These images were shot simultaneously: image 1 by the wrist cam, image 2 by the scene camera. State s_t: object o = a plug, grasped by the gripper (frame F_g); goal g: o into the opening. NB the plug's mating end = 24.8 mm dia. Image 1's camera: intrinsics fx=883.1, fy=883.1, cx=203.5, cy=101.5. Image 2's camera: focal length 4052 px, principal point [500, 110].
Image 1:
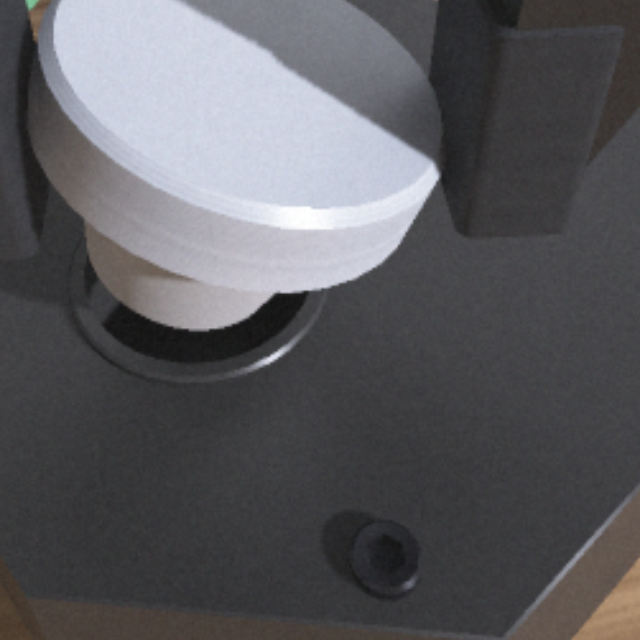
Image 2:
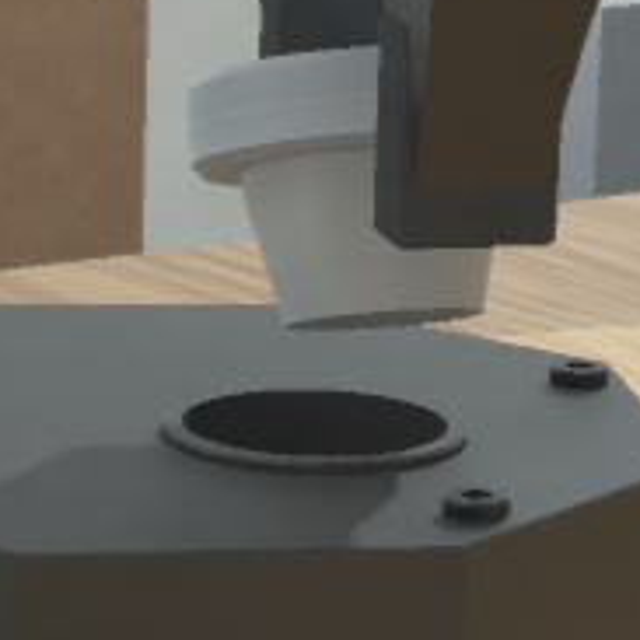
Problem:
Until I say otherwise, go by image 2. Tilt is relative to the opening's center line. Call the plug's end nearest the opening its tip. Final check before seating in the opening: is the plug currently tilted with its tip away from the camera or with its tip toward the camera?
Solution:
It is tilted with its tip 18° toward the camera.

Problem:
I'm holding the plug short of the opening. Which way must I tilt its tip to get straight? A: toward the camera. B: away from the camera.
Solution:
B

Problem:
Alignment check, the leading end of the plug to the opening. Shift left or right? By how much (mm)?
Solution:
6.3 mm left

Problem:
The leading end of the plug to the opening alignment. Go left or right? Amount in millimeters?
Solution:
6.3 mm left

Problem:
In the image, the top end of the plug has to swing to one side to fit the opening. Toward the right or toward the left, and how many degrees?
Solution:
Toward the right, 6°

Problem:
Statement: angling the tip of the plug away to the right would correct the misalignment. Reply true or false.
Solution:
false

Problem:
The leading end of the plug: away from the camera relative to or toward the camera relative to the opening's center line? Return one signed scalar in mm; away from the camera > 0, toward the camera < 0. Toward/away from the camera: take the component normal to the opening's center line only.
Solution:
0.9

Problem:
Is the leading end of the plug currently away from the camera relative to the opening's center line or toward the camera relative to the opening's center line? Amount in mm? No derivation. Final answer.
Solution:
0.9 mm away
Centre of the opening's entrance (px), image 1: [197, 264]
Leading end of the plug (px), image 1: [182, 248]
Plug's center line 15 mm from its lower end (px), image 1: [224, 137]
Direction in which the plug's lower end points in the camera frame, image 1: [-0.26, 0.75, 0.60]
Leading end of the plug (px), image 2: [385, 319]
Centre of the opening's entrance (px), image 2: [315, 422]
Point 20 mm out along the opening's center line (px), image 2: [321, 215]
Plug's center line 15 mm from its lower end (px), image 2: [373, 162]
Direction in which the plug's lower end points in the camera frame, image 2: [0.08, 0.99, -0.13]
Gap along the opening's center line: 9.9 mm
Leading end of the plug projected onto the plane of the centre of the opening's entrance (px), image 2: [381, 421]
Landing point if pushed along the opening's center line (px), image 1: [189, 311]

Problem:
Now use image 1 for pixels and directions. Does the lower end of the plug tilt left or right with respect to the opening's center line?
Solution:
Left

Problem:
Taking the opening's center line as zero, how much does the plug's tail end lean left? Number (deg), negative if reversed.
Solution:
-19
